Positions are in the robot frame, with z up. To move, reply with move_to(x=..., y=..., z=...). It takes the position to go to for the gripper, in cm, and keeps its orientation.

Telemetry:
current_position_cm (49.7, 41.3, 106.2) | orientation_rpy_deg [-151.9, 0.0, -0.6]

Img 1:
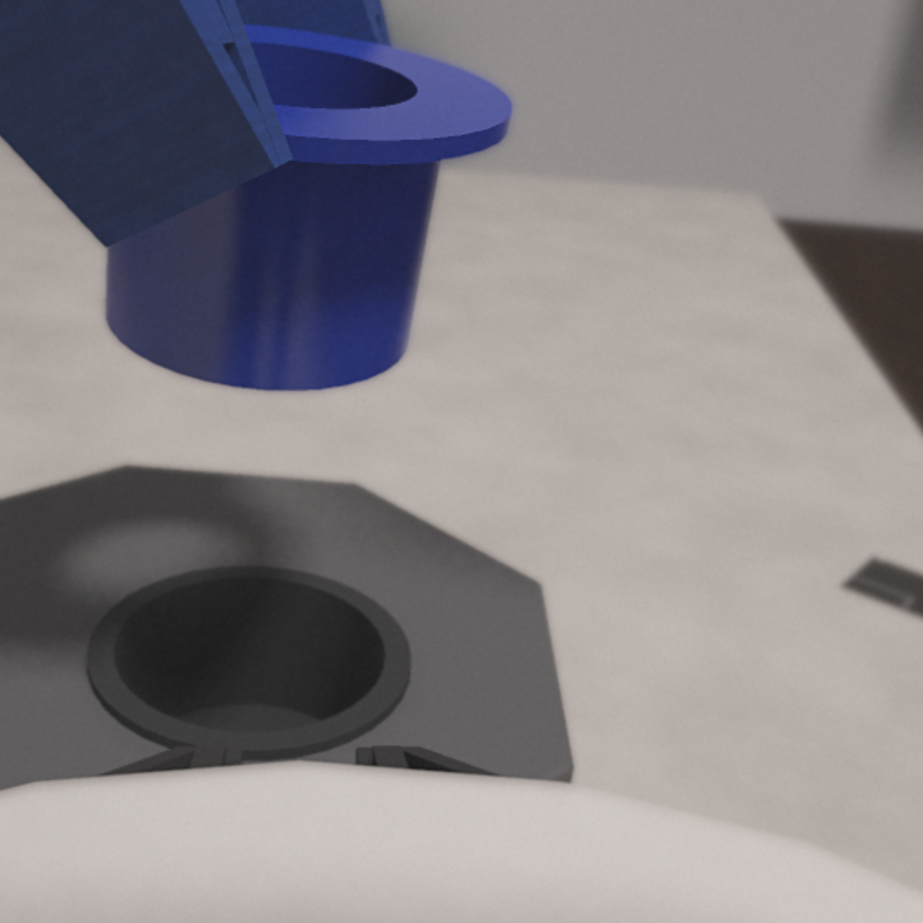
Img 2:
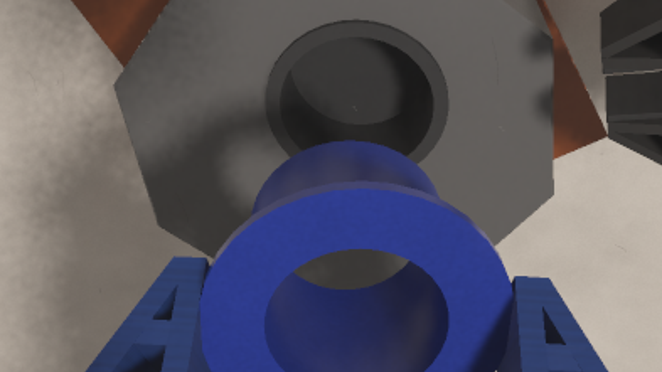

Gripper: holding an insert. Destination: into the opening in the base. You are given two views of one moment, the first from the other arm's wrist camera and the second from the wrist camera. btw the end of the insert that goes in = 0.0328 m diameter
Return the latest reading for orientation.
[-151.9, 0.0, -0.6]
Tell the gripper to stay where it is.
move_to(x=49.7, y=41.3, z=106.2)
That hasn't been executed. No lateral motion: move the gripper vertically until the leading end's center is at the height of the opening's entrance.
move_to(x=49.7, y=41.3, z=102.0)
